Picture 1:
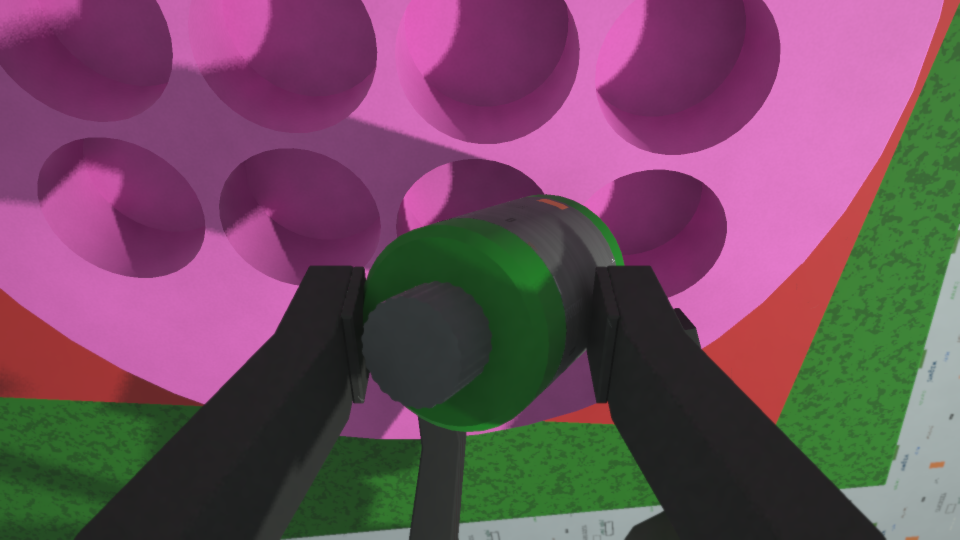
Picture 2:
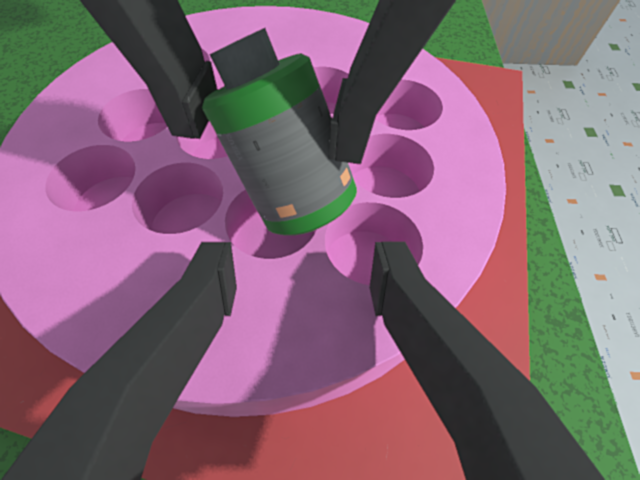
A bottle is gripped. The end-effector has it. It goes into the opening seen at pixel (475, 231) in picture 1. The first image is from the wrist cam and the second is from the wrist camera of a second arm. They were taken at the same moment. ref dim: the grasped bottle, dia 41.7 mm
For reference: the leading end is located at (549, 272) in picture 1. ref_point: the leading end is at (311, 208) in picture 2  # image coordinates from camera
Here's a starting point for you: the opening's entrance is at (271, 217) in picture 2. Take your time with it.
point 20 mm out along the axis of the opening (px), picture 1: (474, 271)
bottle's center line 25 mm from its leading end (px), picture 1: (510, 295)
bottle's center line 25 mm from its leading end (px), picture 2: (288, 155)
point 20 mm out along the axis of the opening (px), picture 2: (268, 191)
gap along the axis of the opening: 16.5 mm
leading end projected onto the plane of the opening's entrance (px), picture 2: (311, 229)
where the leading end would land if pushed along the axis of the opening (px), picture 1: (544, 239)
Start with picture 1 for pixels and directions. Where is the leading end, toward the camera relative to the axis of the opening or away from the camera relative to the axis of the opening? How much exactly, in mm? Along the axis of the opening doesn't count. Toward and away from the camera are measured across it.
4.3 mm away
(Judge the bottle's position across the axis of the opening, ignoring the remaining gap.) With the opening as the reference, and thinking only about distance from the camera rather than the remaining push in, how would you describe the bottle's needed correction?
Closer to the camera
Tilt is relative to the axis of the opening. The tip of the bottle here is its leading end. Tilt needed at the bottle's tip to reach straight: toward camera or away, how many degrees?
Toward, 23°
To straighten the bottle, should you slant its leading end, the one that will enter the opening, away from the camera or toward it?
toward
